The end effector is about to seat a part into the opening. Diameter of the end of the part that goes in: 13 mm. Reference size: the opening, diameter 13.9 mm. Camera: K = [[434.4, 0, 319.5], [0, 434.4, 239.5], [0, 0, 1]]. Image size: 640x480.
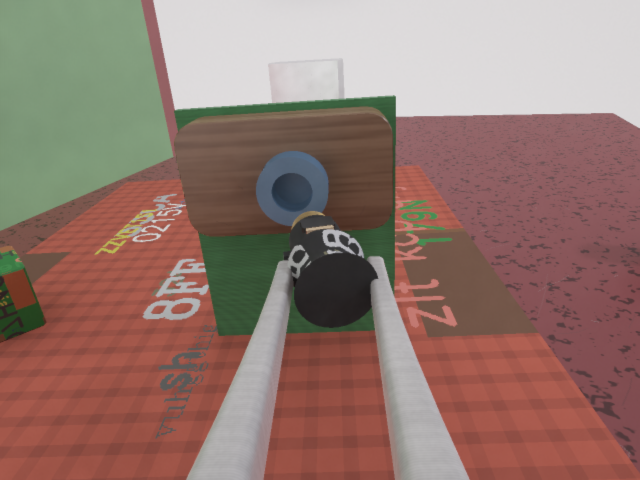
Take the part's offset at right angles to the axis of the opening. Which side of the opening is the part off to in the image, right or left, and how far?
Right, 8.4 mm

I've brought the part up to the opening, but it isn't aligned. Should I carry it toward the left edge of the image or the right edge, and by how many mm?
The left edge, 8.4 mm

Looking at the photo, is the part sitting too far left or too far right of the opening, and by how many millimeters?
Too far right, 8.4 mm

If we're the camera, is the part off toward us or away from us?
away from us

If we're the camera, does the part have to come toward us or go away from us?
toward us

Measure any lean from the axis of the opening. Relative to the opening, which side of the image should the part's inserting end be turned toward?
Right
